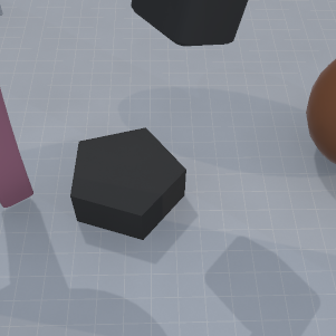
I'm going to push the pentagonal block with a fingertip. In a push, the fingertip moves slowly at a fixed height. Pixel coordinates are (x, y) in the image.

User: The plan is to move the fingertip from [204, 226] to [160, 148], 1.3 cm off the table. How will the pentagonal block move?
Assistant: It slides, and turns counterclockwise by about 45° (seen from above).
